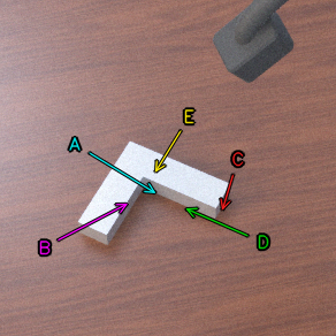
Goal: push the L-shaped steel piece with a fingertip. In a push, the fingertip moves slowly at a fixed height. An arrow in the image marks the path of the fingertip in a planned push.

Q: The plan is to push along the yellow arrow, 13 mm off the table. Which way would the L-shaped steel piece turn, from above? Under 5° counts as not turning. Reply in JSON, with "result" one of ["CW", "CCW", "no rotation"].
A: {"result": "no rotation"}
